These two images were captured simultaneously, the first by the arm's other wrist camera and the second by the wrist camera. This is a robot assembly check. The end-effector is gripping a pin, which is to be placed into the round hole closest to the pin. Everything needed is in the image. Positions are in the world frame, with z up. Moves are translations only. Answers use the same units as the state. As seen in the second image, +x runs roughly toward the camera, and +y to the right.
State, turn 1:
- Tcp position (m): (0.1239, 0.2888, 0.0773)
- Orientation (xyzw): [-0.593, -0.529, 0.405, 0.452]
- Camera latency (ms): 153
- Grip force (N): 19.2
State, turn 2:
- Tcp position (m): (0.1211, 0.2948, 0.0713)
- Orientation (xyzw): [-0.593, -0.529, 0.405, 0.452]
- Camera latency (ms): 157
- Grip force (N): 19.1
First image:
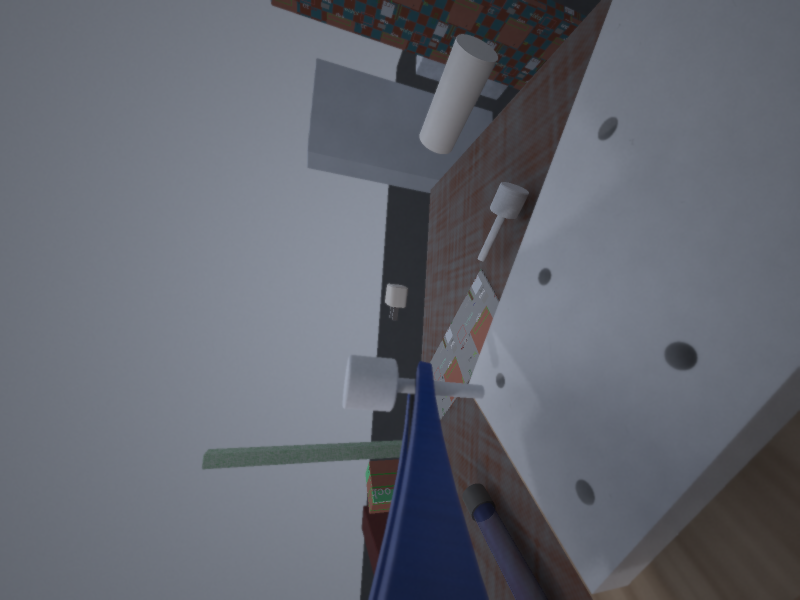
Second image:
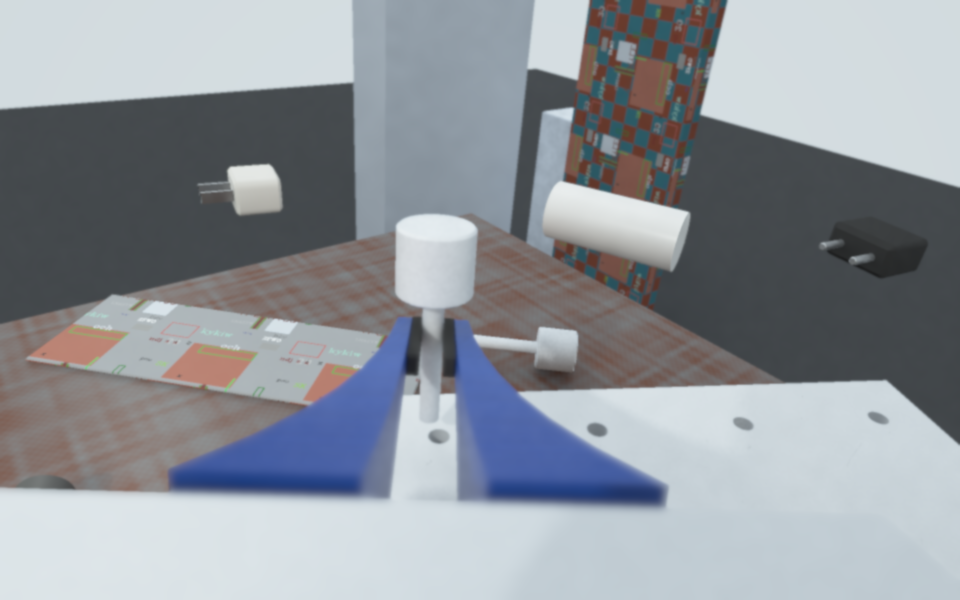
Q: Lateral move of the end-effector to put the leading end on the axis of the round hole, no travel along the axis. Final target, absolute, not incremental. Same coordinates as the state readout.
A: (0.1186, 0.2977, 0.0713)
